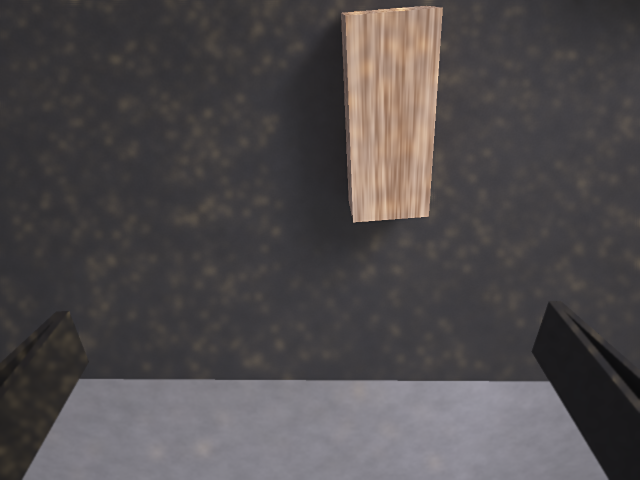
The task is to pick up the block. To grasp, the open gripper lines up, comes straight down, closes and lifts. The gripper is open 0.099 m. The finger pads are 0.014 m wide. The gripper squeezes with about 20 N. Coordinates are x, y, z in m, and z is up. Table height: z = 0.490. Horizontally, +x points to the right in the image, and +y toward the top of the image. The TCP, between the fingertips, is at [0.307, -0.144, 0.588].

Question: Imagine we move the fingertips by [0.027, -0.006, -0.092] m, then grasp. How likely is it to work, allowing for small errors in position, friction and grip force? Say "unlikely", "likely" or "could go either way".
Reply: likely

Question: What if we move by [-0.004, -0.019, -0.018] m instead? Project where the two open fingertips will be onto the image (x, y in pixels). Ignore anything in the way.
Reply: [116, 342] and [476, 334]

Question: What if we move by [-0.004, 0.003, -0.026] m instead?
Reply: [107, 258] and [483, 251]

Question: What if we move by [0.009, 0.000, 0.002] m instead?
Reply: [118, 343] and [584, 332]

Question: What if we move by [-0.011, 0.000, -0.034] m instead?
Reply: [97, 253] and [447, 247]
